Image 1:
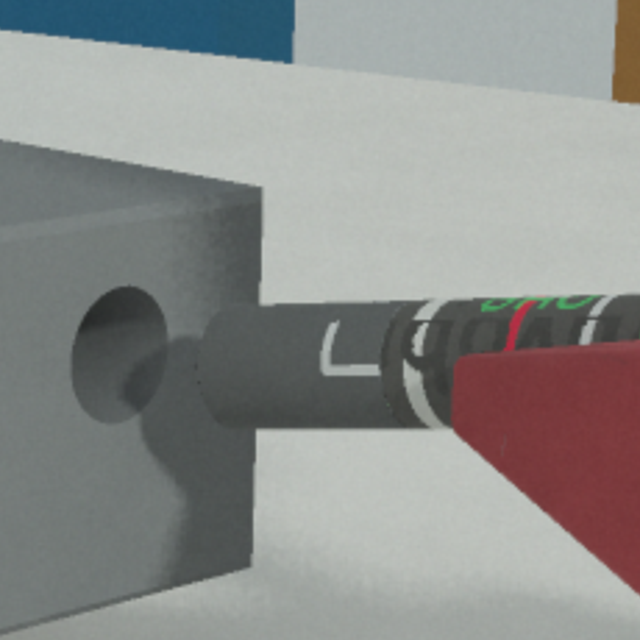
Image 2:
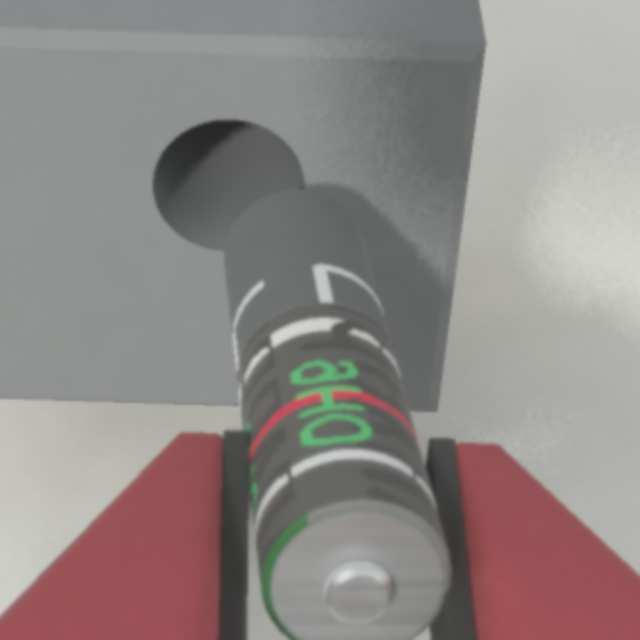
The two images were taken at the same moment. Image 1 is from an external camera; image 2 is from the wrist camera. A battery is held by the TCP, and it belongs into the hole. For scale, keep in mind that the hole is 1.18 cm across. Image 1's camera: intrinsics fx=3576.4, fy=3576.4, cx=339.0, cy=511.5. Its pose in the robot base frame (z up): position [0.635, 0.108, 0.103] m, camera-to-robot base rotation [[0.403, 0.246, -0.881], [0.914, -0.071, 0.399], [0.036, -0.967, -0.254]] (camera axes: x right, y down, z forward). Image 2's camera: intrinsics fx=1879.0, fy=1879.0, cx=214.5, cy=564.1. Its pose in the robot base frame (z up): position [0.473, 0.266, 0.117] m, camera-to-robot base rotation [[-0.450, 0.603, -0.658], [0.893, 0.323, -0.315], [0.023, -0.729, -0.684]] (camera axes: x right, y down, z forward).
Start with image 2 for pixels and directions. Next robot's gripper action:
Tilt the battery's tail end 4° left and 10° away from the camera, pivoting on its tip. Shift the battery 5.0 mm left and 0.5 mm toward the camera. Then guide it straight in.
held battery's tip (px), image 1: [233, 367]
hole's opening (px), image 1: [120, 355]
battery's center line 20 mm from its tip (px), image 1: [426, 365]
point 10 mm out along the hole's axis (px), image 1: [207, 375]
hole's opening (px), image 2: [228, 187]
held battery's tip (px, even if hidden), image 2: [294, 254]
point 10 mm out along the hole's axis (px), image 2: [226, 260]
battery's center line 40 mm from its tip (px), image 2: [349, 546]
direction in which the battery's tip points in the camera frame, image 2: [-0.04, -0.55, 0.83]
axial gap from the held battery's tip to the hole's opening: 8.4 mm
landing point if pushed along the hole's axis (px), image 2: [293, 193]
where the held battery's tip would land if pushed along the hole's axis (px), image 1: [161, 351]

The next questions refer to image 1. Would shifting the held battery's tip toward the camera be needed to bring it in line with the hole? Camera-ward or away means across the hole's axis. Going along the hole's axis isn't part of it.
yes

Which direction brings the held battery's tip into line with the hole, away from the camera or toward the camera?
toward

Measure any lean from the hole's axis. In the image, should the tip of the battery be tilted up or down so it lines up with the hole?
up

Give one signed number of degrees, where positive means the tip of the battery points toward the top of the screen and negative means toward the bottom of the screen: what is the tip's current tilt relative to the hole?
-10
